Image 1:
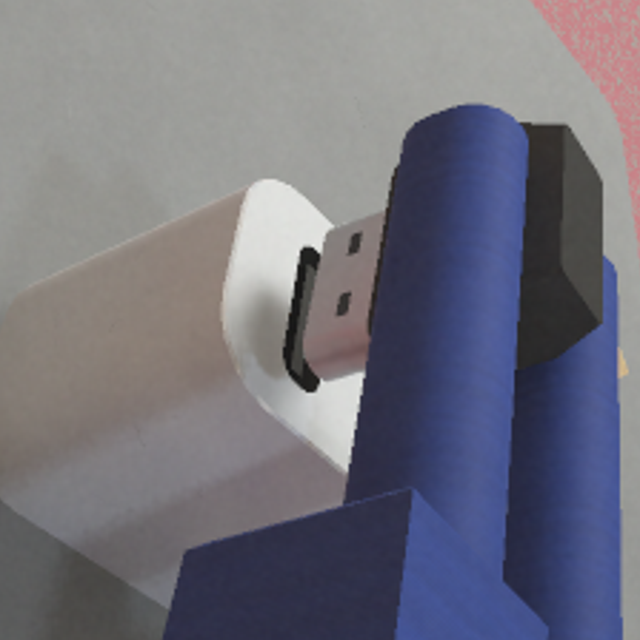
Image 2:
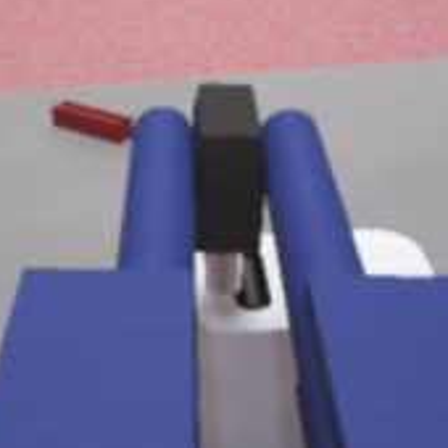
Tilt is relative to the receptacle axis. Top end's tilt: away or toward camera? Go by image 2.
toward
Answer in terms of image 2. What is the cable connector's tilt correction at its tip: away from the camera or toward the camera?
The tip needs 2° toward the camera.
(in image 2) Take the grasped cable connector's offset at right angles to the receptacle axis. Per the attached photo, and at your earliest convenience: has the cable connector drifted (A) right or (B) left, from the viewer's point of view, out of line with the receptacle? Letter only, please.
B
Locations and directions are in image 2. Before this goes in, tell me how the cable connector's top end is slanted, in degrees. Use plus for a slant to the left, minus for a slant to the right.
-4°
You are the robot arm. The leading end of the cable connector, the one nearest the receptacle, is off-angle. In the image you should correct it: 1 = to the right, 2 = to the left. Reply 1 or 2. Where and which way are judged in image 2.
1
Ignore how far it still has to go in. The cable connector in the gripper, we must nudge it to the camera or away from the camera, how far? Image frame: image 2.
Away from the camera, 6.9 mm.
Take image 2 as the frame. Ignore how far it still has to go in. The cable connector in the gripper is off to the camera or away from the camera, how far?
To the camera, 6.9 mm.
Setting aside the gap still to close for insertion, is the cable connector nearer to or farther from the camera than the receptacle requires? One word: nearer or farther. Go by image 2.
nearer
